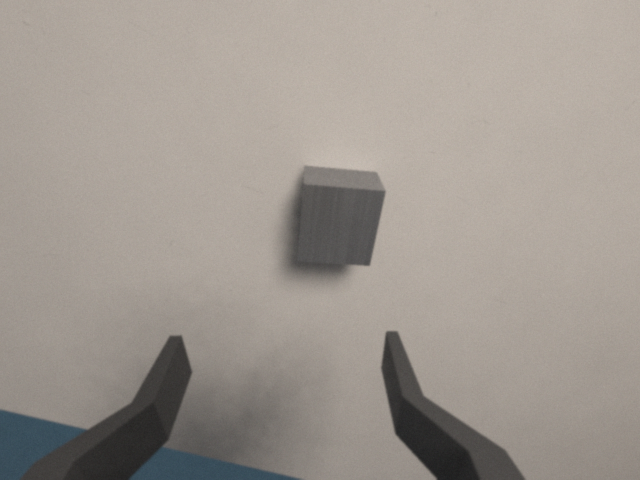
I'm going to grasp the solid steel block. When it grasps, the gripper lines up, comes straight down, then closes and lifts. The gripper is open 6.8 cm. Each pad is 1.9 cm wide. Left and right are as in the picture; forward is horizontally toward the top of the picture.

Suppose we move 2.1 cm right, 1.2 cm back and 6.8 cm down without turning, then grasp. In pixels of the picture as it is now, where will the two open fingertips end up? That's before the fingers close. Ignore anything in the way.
[271, 267] and [397, 265]

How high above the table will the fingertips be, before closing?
1.5 cm

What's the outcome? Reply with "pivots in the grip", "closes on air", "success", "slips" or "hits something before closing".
slips

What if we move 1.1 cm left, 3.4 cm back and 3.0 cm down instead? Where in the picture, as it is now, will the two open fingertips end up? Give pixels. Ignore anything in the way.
[198, 352] and [342, 349]

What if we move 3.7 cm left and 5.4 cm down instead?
[144, 266] and [287, 263]
